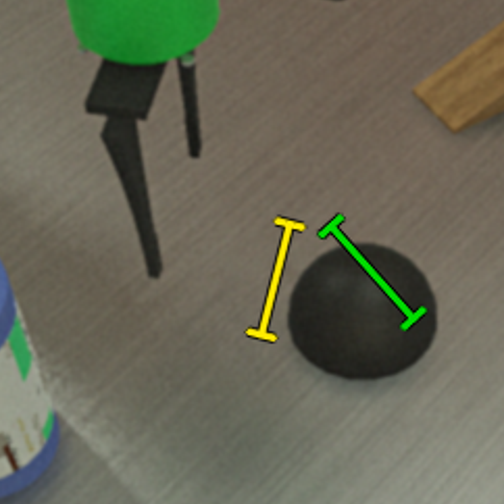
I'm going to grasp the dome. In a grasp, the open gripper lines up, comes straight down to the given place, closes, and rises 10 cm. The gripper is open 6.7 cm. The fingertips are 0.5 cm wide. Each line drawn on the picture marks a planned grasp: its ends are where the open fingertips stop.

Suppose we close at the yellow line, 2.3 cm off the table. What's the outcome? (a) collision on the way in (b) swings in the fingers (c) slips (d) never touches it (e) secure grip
d
